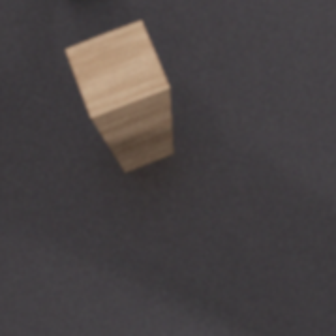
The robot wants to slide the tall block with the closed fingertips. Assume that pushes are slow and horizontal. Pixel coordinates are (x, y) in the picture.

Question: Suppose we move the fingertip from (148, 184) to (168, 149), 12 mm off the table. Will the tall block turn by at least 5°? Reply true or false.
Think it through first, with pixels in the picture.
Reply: In the picture, it goes mostly up.
The center of mass is at (131, 112). Projected to the push's height, it's at (138, 134).
The push's line passes right of the center of mass.
Pushing up, right of the center of mass, turns it counterclockwise.
Answer: true
